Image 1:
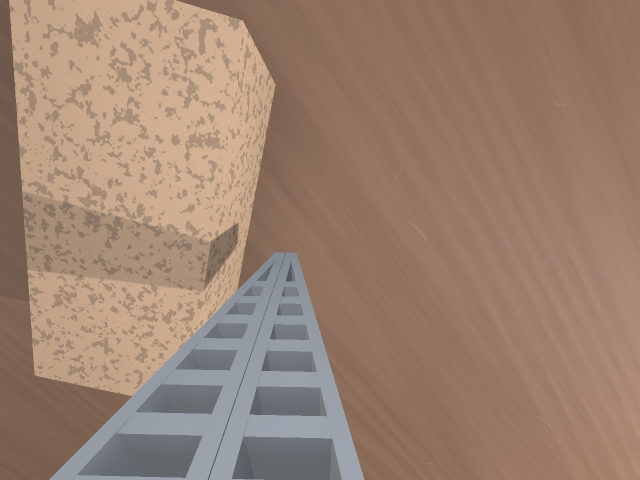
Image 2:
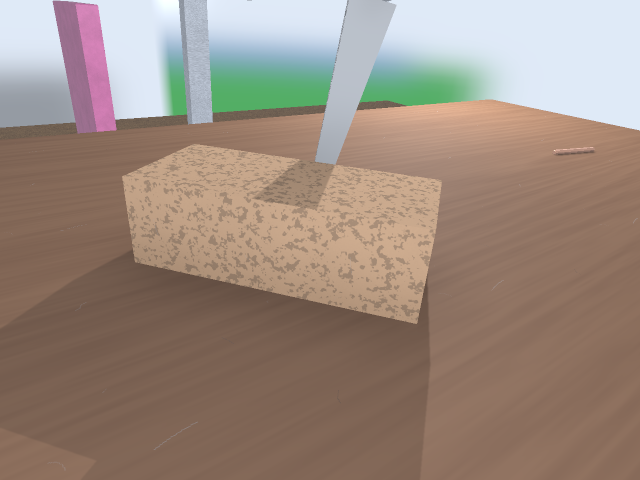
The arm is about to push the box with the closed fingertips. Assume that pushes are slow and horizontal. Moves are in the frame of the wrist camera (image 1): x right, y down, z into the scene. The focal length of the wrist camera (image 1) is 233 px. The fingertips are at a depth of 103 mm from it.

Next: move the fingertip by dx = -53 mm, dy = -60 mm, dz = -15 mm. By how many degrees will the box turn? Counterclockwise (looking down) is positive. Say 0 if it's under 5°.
30

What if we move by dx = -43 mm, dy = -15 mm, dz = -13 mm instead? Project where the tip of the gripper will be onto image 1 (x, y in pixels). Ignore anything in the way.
[169, 230]
